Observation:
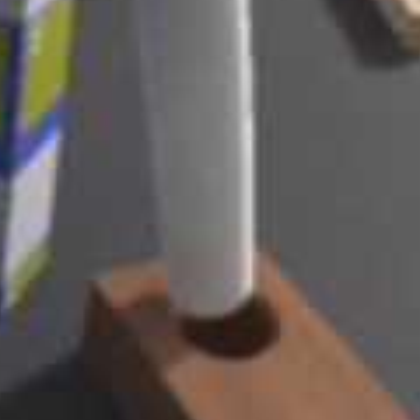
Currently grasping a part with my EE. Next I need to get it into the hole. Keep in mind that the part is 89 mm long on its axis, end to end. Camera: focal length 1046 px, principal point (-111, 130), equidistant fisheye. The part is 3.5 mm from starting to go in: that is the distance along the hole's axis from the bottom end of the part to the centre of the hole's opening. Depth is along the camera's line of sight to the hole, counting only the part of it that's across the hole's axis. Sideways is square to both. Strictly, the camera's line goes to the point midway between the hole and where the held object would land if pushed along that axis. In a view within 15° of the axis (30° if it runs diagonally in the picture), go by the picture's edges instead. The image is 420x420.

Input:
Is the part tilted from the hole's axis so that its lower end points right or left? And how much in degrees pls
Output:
Right, 9.9 degrees
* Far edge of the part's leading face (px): (215, 248)
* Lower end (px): (208, 281)
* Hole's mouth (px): (226, 319)
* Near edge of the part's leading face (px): (200, 316)
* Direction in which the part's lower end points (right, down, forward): [0.25, 0.73, 0.64]
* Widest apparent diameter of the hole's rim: 97 px
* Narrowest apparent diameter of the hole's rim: 65 px
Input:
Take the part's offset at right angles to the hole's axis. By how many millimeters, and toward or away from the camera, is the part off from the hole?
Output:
4 mm away from the camera.
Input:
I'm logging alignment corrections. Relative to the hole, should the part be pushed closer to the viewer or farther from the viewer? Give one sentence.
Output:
It should be pushed closer to the viewer.
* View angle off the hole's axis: 49.0 degrees
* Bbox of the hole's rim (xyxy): [178, 286, 274, 354]
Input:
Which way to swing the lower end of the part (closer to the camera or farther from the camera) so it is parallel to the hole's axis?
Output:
Closer
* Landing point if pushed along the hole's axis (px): (204, 297)
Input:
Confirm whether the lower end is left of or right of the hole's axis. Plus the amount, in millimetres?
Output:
Left, 4 mm
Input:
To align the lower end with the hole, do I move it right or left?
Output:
Right
